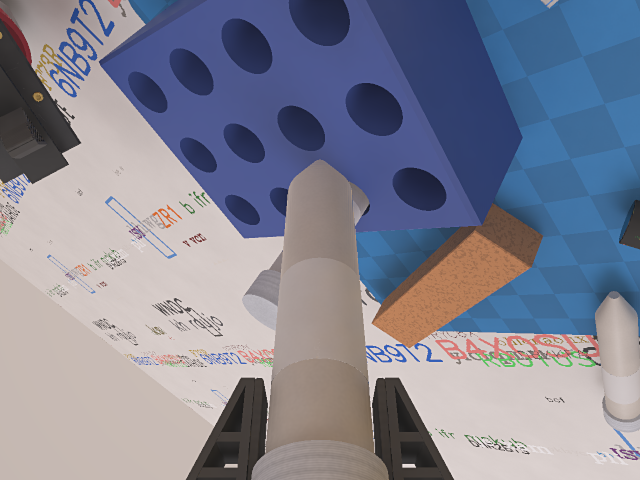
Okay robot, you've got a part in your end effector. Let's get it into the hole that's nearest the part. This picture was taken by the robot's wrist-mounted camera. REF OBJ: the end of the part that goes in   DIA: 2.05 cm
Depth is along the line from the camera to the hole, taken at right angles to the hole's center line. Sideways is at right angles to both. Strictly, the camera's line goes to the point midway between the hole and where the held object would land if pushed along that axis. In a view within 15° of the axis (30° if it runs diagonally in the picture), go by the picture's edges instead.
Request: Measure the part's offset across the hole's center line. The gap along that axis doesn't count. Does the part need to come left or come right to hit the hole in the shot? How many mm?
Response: Right, 4 mm
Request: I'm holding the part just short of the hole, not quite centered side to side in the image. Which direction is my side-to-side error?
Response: Leftward.
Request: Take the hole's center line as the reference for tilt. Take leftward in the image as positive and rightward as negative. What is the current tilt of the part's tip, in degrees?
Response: 18°
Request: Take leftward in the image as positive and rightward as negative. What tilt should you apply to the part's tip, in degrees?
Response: -18°
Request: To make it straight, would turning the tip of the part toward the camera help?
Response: Yes
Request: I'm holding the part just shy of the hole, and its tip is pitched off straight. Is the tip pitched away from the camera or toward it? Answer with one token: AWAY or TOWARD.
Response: AWAY
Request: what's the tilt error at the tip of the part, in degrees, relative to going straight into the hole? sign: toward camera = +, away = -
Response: -28°
